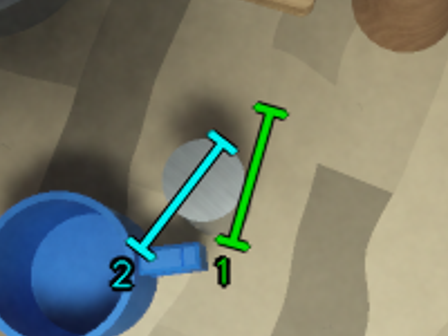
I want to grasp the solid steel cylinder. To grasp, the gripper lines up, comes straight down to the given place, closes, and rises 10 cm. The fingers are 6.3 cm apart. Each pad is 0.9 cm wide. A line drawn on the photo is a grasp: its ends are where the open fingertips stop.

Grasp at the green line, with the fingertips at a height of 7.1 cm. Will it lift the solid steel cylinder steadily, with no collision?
No
